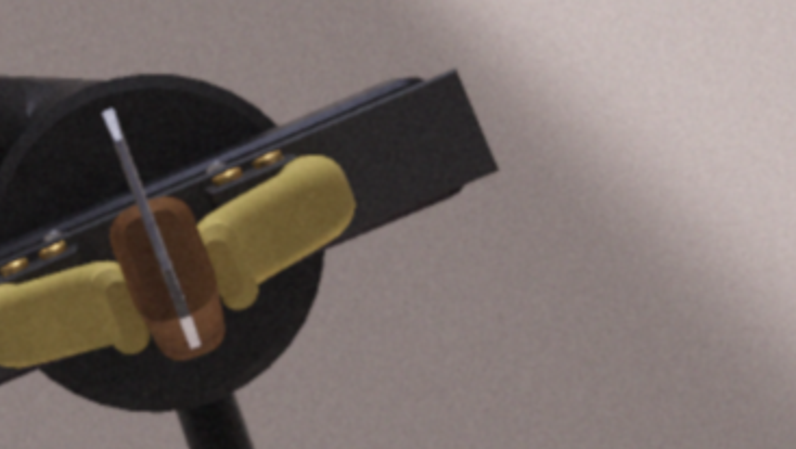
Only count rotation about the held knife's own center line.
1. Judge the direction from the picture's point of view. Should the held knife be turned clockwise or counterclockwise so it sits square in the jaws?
counterclockwise

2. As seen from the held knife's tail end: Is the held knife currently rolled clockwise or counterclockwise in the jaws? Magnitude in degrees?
counterclockwise, 3°

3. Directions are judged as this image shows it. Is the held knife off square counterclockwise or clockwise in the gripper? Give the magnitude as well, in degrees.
clockwise, 3°

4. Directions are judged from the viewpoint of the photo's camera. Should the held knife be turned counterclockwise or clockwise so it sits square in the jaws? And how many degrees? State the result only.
counterclockwise, 3°
